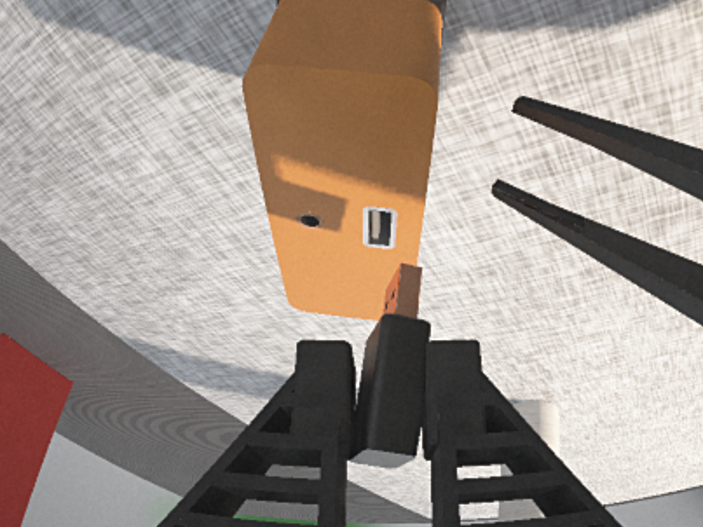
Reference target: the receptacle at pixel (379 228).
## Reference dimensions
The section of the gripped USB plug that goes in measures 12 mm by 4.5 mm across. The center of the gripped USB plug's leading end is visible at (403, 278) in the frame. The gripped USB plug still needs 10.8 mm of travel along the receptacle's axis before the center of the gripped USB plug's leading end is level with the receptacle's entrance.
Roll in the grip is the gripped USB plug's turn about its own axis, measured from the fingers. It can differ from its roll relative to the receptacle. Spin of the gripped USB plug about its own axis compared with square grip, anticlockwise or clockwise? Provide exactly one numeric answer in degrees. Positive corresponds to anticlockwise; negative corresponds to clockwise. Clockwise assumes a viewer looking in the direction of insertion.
-14.4

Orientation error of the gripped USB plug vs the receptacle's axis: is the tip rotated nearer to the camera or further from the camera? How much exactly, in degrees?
1.3 degrees nearer

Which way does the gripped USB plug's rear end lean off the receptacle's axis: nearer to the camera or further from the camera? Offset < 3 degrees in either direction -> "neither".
neither

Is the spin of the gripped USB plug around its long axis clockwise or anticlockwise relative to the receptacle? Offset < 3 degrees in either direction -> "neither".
Clockwise

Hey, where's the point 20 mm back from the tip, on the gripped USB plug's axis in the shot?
(392, 370)

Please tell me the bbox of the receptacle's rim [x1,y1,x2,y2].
[368, 209, 391, 245]

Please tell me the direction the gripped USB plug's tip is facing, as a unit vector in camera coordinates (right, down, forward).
[0.11, -0.71, 0.69]

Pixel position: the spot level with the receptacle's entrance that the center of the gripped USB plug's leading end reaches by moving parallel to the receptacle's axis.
(407, 235)

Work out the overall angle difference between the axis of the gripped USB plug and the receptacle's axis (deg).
1.7
